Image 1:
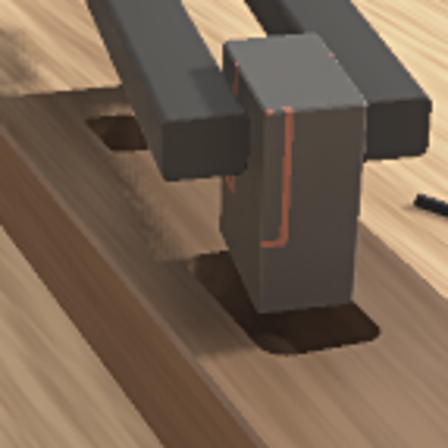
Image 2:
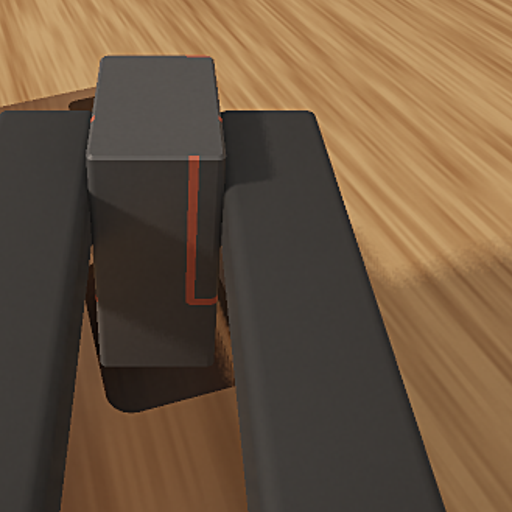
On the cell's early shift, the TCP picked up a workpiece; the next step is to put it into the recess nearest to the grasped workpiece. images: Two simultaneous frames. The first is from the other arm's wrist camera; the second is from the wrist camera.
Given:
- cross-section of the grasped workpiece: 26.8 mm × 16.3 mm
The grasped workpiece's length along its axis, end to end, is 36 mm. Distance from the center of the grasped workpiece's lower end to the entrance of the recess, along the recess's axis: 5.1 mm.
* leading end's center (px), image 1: [284, 266]
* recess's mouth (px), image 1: [281, 296]
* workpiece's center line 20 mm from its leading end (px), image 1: [289, 161]
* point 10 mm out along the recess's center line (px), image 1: [290, 244]
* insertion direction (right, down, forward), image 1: [-0.04, 0.86, 0.50]
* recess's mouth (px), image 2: [161, 316]
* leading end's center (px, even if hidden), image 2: [157, 301]
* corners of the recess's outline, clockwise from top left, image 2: [77, 265], [201, 235], [263, 378], [110, 419]
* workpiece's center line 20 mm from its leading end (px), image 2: [157, 200]
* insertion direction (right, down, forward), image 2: [0.11, 0.79, 0.60]
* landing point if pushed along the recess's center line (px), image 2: [161, 323]
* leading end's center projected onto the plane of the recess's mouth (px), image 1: [279, 292]
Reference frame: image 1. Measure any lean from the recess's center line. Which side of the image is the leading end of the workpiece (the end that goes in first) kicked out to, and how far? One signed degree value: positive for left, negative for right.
-5.1°
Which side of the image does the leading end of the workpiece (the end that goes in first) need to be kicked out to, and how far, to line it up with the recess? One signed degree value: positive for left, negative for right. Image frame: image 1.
5.1°
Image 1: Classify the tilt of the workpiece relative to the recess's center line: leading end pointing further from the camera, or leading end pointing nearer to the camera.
further
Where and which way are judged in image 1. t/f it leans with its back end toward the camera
true
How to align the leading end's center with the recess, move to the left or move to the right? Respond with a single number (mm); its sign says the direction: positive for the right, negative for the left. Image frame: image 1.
0.4
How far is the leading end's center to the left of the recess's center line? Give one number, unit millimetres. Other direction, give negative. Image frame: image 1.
0.4
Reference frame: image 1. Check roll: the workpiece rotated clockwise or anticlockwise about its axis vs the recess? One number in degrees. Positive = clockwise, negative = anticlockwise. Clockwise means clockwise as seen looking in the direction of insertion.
13.3
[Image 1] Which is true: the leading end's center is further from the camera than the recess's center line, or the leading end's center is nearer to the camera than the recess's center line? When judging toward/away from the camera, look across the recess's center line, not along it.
further
